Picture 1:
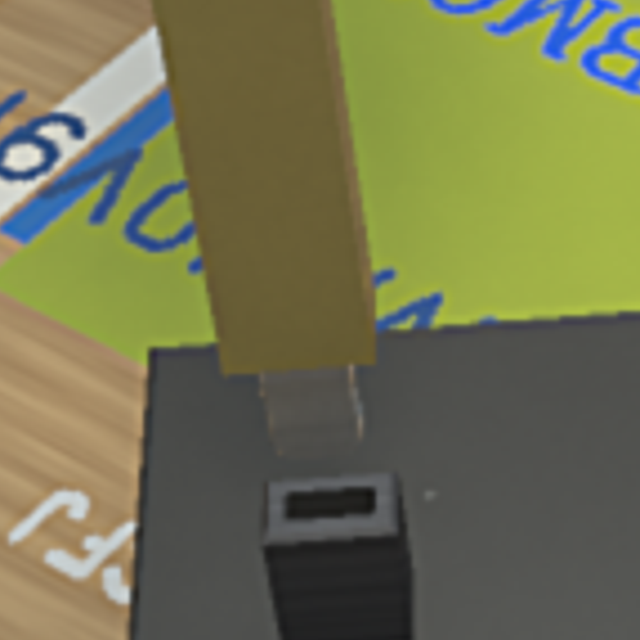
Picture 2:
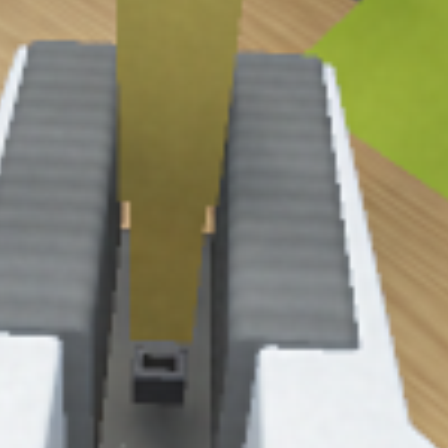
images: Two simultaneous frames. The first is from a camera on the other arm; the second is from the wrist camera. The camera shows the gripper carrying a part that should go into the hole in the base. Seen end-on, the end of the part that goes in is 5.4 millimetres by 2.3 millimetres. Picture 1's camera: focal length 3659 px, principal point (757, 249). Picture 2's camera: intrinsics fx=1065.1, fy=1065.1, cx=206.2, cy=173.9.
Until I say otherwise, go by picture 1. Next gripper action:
It's lined up and straight, so push it straight in.
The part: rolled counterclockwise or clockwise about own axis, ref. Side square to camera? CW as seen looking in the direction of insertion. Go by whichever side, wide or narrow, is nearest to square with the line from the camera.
Clockwise
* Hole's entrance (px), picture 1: (329, 503)
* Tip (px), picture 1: (319, 448)
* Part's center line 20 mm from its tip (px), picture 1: (277, 202)
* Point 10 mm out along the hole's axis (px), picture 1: (309, 389)
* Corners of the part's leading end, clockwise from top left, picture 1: (287, 441), (352, 436), (352, 456), (286, 461)
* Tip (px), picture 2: (160, 349)
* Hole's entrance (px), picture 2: (159, 362)
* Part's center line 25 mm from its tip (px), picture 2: (164, 272)
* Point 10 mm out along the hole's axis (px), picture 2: (161, 335)
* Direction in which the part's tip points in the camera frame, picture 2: [-0.06, 0.55, 0.83]
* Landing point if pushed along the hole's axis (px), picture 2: (159, 362)
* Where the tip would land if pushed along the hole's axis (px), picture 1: (329, 504)
